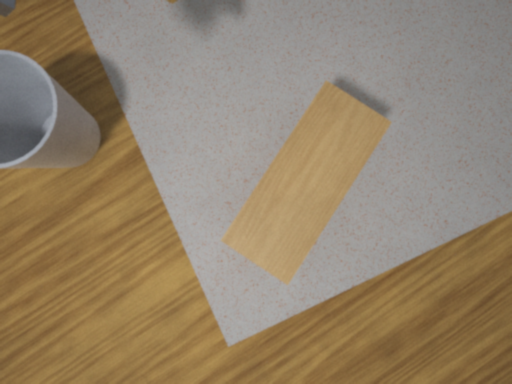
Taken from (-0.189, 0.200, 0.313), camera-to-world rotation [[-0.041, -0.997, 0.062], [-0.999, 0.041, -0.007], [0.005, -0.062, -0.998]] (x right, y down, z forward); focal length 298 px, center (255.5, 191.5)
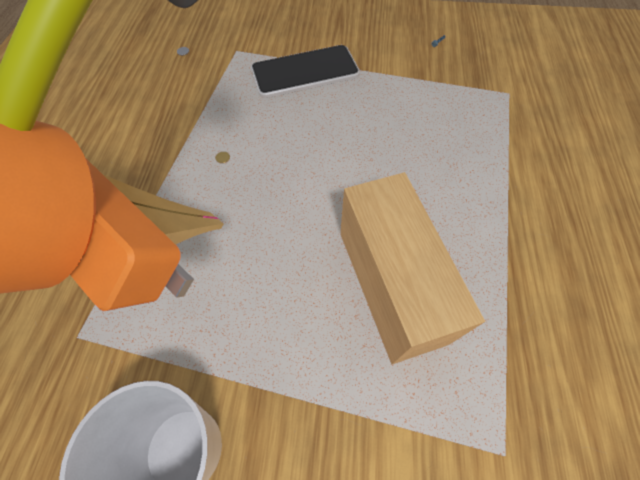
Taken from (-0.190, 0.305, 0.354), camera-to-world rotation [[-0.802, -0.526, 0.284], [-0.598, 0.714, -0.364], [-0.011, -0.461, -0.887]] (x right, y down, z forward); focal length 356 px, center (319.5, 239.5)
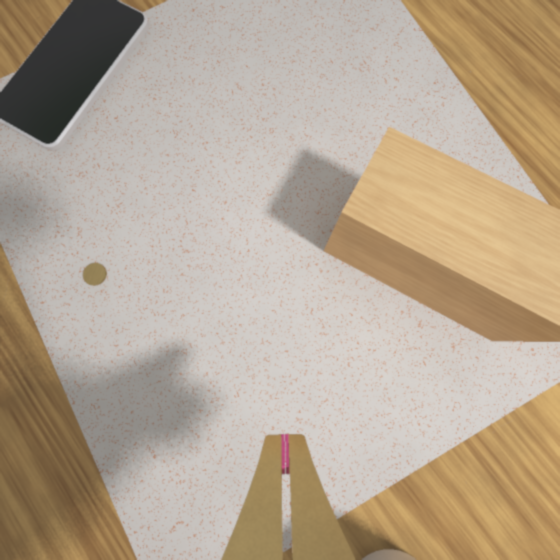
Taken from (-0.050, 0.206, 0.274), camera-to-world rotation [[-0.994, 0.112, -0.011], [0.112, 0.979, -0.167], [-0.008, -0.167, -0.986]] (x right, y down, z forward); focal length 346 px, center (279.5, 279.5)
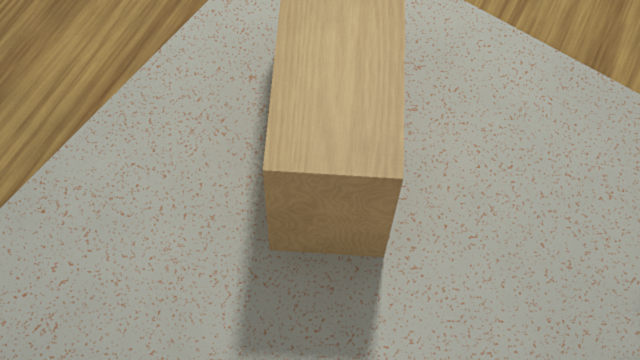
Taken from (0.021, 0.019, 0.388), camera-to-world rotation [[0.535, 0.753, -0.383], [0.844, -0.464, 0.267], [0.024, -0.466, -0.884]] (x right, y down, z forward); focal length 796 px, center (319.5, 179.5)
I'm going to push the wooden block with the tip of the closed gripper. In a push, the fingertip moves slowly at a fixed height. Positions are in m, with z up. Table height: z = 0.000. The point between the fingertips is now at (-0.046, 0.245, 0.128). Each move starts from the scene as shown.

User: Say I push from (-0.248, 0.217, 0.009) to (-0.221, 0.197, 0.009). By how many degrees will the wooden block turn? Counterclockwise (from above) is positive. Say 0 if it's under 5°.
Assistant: 0

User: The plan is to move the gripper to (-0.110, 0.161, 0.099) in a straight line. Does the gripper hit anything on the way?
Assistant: No

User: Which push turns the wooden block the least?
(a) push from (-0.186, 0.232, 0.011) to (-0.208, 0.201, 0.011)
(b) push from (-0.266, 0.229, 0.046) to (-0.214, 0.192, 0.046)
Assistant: (b)

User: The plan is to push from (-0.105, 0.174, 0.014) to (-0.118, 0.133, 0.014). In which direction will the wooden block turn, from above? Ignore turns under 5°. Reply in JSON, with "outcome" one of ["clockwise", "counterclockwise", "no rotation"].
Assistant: {"outcome": "clockwise"}

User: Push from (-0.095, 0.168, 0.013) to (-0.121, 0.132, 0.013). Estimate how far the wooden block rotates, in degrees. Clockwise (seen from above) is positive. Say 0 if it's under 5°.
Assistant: 8

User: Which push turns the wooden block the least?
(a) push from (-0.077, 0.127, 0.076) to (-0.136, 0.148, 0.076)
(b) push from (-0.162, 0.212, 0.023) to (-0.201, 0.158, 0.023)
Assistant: (a)
